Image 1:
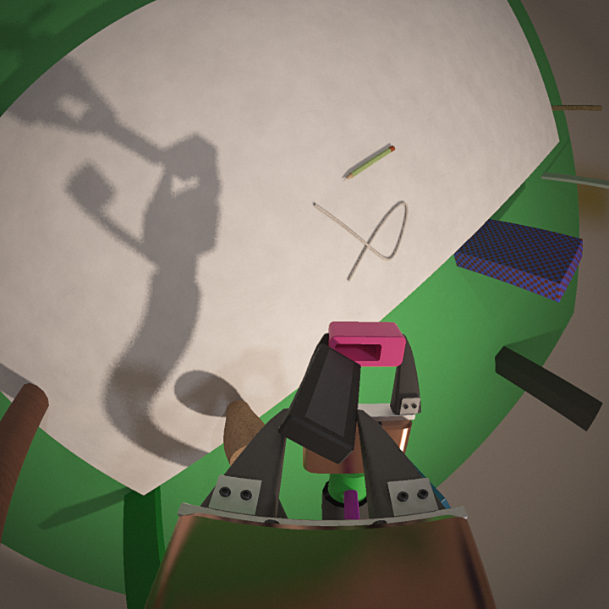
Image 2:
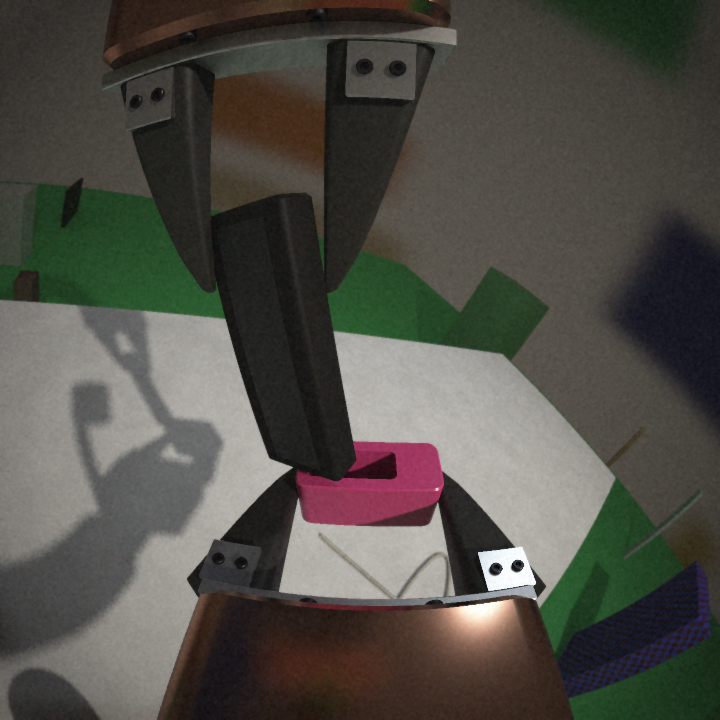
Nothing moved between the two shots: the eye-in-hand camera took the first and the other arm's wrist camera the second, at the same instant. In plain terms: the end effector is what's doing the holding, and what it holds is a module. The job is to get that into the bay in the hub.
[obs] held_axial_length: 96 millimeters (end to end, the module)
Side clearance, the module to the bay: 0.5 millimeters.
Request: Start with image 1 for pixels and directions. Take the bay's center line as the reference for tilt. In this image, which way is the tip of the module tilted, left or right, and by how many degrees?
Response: Right, 8 degrees
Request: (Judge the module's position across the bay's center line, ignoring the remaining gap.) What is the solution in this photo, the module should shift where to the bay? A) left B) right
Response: B
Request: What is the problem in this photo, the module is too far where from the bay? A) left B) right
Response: A
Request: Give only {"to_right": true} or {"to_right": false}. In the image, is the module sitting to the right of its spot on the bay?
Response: {"to_right": false}
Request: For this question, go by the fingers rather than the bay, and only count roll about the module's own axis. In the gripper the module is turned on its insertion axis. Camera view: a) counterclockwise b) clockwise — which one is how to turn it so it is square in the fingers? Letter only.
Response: a
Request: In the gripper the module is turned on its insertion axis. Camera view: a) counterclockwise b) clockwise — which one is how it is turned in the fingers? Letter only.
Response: b
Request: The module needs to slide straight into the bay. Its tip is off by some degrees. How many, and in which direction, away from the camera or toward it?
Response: 8 degrees, away from the camera.
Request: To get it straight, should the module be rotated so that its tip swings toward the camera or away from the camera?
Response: Toward the camera
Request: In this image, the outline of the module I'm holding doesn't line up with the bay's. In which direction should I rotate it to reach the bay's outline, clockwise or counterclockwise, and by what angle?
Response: Counterclockwise, 27°.
